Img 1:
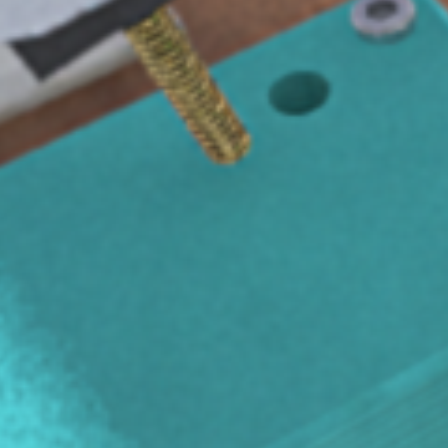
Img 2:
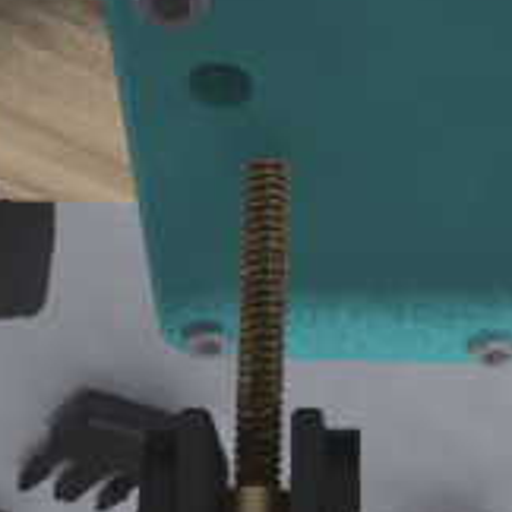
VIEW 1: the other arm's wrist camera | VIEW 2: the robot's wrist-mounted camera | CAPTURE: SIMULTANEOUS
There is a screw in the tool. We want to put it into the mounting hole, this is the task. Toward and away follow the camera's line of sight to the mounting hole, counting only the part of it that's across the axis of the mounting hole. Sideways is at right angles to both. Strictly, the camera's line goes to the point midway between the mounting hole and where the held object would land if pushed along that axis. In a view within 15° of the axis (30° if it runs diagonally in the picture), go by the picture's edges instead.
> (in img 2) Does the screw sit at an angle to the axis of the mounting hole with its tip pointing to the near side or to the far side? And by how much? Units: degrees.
near side, 8°

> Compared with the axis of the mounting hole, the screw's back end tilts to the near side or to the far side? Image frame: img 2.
far side

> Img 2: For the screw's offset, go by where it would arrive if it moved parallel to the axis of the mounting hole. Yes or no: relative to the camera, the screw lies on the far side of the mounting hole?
Yes

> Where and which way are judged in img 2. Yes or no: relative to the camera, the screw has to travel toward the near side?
Yes

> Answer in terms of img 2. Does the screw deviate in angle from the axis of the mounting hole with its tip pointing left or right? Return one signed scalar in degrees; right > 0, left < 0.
-1

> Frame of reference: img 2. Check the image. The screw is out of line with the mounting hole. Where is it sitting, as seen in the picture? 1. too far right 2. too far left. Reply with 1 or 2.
1

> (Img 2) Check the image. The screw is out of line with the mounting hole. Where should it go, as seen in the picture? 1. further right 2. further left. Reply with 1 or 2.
2
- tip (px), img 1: (229, 147)
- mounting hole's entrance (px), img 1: (299, 92)
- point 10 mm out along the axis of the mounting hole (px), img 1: (269, 9)
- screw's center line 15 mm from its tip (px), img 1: (154, 33)
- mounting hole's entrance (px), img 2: (219, 86)
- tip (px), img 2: (266, 167)
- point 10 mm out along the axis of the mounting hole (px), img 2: (212, 186)
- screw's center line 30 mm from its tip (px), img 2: (256, 504)
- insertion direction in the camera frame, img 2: [0.01, -0.90, 0.44]
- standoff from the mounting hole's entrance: 1.6 mm
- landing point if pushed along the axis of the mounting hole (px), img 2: (267, 152)
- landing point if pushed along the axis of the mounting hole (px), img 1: (234, 160)

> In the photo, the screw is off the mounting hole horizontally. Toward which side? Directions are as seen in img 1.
The left side

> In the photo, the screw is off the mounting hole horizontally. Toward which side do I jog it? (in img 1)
The right side
